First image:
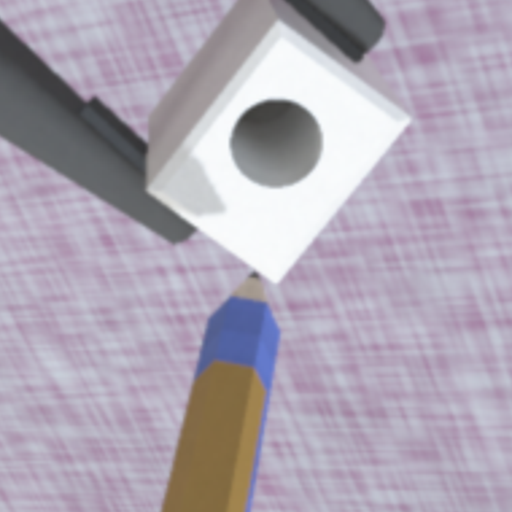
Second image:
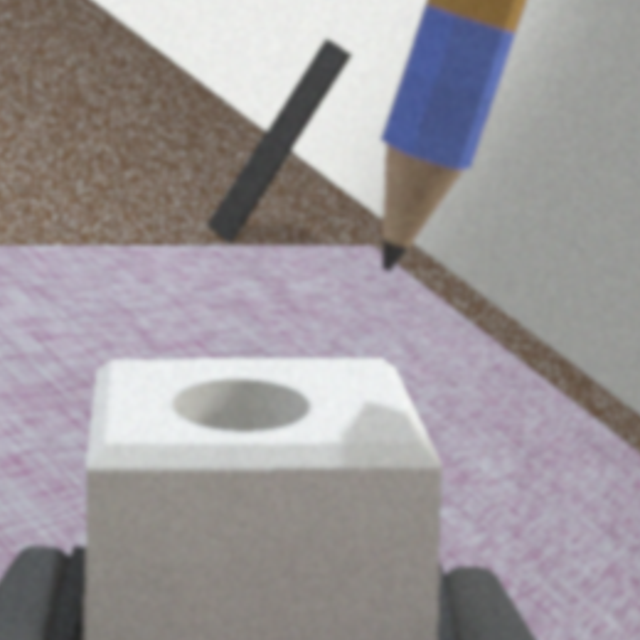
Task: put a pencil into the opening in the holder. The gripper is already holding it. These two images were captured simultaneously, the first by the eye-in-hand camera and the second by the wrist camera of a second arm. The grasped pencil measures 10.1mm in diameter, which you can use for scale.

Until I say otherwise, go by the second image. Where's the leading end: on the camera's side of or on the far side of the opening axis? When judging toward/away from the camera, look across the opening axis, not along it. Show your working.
The second image: leading end at (386, 269), opening at (241, 404)
The first image: leading end at (254, 274), opening at (276, 143)
Let g be the gap along the axis, d the offset away from the second image's camera, and s the offset to the right in the second image
s ≈ 14.6 mm
In the second image it looks 13.9 mm out along the axis: 0.93 g + 0.37 d - 0.02 s = 13.9
In the first image it looks 17.4 mm out along the axis: 0.26 g + 0.85 d + 0.46 s = 17.4
Solving: g = 11.7 mm, d = 9.0 mm
Answer: Far side
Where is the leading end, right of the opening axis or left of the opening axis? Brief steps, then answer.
Leading end at (386, 269), opening at (241, 404)
Gap along the axis ≈ 11.7 mm
Pushed straight in, it lands at (383, 377)
Its miss has a component of 141.9 px right
Scale that way ≈ 9.75 px/mm
Offset = 141.9 / 9.75 = 14.6 mm
Answer: Right
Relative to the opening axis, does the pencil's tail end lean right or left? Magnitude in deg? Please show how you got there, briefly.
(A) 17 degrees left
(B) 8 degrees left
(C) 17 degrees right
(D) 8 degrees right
Leading end at (386, 269)
20 mm back along its center line: (446, 89)
If it were straight, that would be at (391, 81)
The difference has a component of 55.9 px right
At about 9.74 px/mm, that's 55.9 / 9.74 = 5.7 mm
Its tail end leans asin(5.7 / 20) = 17° that way, so its leading end points left
Answer: C
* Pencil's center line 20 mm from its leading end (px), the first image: (238, 355)
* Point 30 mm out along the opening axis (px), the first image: (293, 200)
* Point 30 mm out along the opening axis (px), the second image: (245, 108)
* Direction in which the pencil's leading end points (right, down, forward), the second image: [-0.30, 0.95, 0.08]
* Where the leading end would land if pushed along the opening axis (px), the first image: (250, 248)
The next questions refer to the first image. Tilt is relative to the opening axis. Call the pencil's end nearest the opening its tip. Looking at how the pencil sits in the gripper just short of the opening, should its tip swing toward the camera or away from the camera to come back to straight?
Its tip should swing 11° away from the camera.
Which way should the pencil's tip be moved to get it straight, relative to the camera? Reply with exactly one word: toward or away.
away
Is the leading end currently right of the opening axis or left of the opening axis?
Left
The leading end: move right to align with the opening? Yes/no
Yes
